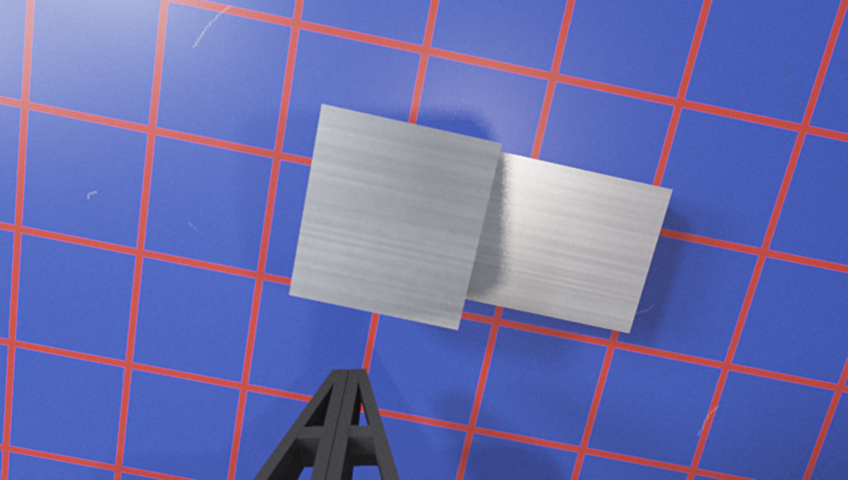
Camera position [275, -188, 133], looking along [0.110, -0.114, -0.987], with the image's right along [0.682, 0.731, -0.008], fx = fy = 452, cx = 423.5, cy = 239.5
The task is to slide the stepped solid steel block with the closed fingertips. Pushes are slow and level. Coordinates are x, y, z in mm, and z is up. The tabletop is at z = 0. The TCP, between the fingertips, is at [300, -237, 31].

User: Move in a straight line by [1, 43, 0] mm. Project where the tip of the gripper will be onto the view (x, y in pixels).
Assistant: [485, 262]

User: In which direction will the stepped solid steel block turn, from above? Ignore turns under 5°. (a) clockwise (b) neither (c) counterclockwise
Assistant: c

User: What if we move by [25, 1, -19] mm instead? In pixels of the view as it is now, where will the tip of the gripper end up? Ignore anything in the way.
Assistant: [425, 407]
